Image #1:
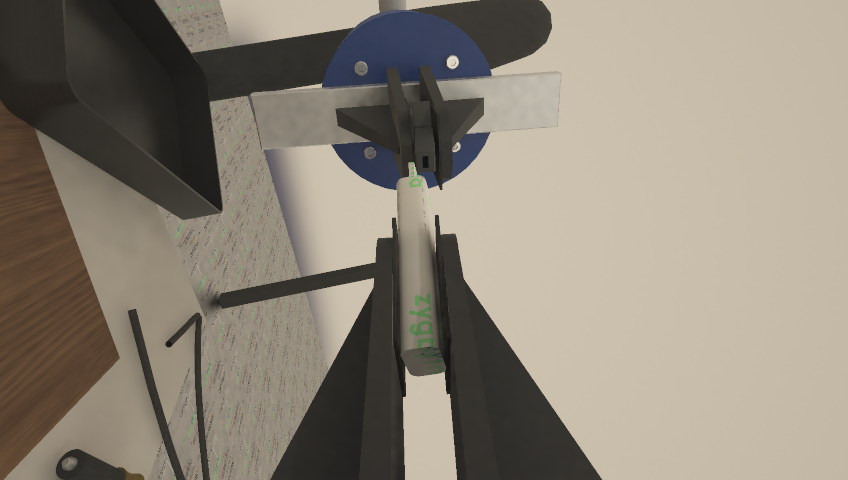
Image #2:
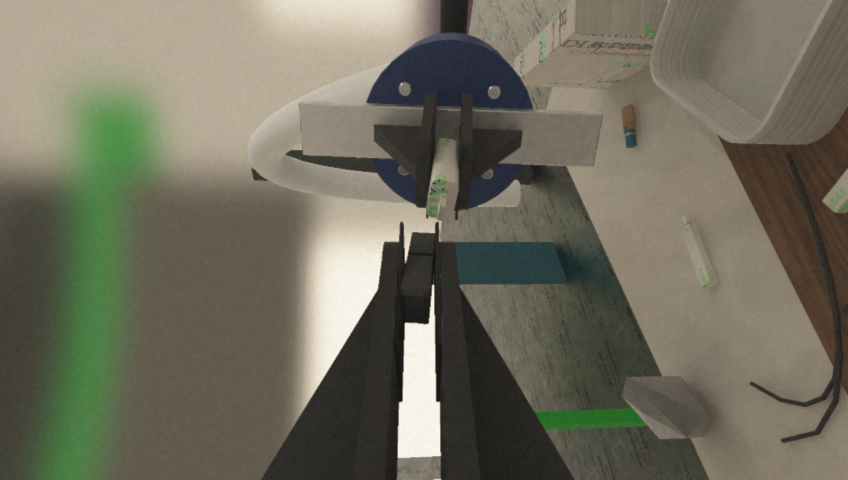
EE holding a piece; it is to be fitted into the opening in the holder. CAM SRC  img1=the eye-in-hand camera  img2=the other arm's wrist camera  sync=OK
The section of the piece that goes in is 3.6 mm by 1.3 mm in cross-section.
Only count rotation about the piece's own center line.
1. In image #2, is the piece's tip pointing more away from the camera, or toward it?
Toward
